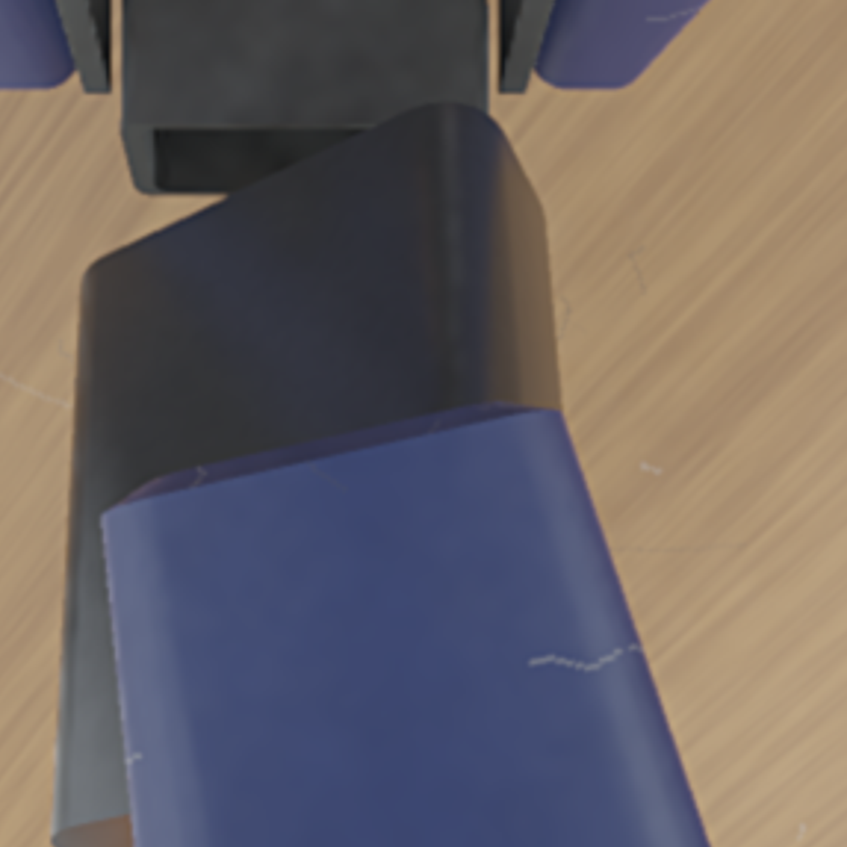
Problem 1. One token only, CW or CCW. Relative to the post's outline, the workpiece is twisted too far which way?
CCW
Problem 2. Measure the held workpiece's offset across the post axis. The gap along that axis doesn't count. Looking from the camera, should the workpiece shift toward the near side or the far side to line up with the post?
Far side
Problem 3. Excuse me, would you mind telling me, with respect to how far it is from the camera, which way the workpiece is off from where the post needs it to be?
Too near the camera
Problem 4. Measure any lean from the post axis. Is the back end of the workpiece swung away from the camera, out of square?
No
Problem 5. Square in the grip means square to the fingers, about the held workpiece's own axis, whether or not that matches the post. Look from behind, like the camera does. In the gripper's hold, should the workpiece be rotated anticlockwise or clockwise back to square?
It should be rotated clockwise by 29 degrees.
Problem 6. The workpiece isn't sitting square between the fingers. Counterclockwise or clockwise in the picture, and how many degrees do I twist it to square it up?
Clockwise, 29°
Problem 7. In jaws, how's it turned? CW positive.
-29°
